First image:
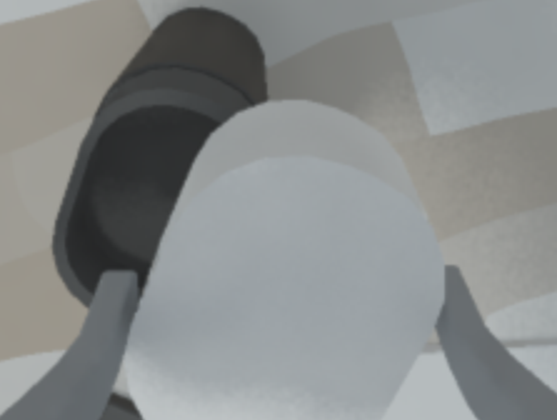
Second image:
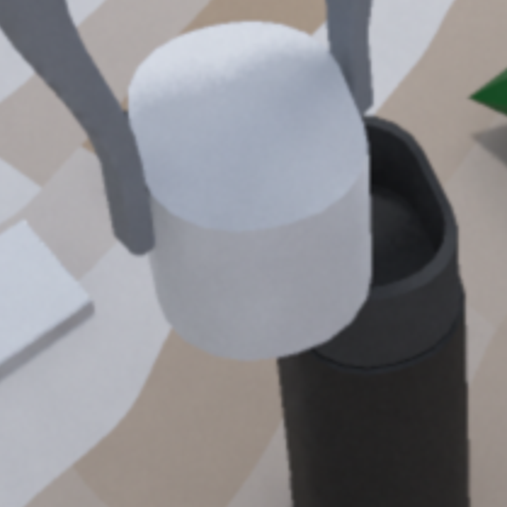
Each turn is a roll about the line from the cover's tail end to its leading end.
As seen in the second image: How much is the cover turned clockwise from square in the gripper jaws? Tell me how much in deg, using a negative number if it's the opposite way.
24

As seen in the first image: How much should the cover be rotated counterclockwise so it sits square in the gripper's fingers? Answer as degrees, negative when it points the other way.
24

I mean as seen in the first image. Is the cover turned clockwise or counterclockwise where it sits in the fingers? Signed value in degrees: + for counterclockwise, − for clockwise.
-24
